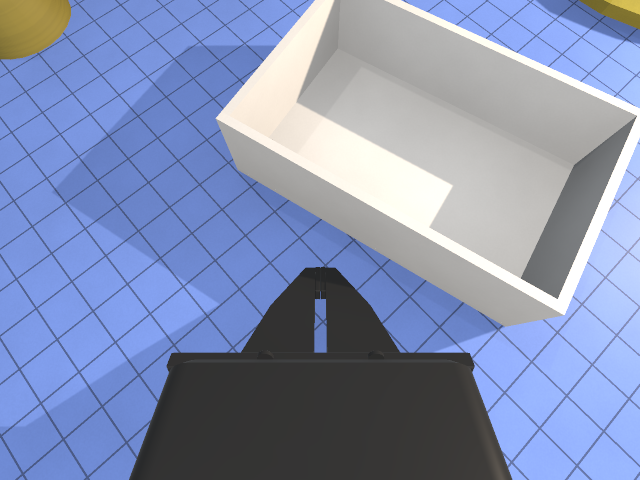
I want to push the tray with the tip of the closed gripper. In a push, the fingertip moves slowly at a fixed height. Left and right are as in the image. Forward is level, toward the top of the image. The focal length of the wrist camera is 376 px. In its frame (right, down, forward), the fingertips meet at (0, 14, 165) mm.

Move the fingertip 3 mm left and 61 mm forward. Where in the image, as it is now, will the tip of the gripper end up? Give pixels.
(314, 149)

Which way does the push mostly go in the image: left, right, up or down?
up

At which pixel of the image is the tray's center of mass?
(416, 152)

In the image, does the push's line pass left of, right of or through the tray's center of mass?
Left of it

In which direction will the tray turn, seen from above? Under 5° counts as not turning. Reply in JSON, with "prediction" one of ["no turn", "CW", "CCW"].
{"prediction": "CW"}
